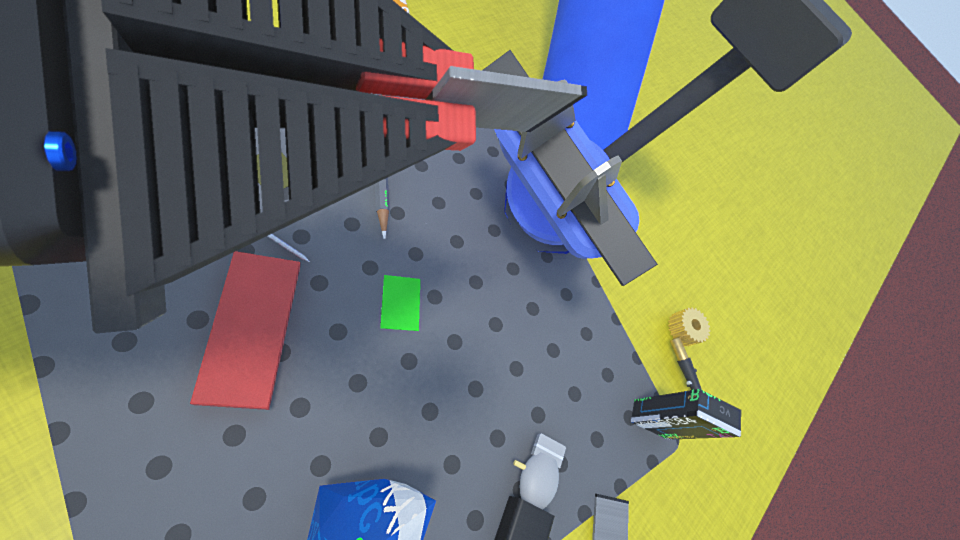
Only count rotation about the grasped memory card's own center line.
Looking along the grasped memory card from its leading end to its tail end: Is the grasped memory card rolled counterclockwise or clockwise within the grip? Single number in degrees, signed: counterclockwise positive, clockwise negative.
-5
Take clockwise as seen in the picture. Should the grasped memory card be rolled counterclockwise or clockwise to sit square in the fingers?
Clockwise
